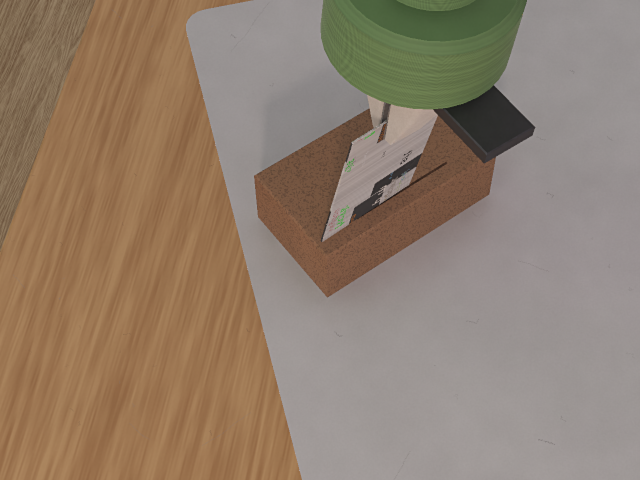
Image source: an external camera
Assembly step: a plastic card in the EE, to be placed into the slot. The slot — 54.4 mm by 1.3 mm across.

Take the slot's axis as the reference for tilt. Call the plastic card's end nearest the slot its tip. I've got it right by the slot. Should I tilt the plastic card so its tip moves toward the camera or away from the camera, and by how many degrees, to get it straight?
Tip toward the camera, 5°

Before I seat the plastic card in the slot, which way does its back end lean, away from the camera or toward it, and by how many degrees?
Toward the camera, by 5 degrees.

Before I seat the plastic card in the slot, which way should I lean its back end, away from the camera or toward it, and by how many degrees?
Away from the camera, by 5 degrees.

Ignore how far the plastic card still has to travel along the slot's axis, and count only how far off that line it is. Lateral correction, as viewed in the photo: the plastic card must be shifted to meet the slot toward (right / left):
Right

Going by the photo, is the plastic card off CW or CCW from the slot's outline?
It's off 3° CCW.

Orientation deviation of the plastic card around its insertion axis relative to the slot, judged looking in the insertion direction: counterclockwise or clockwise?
counterclockwise

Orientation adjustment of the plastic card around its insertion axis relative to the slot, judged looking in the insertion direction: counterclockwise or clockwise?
clockwise

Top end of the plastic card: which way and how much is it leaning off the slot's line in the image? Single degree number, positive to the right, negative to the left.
9°

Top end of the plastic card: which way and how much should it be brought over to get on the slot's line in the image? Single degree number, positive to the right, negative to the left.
-9°

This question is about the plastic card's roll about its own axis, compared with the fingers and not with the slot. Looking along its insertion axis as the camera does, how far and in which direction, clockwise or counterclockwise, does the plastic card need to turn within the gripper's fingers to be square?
It needs to turn 3° clockwise in the fingers.

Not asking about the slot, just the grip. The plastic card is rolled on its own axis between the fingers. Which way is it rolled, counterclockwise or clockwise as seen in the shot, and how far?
Counterclockwise, 3°

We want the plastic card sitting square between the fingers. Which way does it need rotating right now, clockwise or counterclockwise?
It needs rotating clockwise, by 3°.

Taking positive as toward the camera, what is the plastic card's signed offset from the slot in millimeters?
+15 mm

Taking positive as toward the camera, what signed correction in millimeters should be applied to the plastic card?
-15 mm

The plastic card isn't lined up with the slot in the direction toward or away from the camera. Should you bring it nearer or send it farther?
Farther
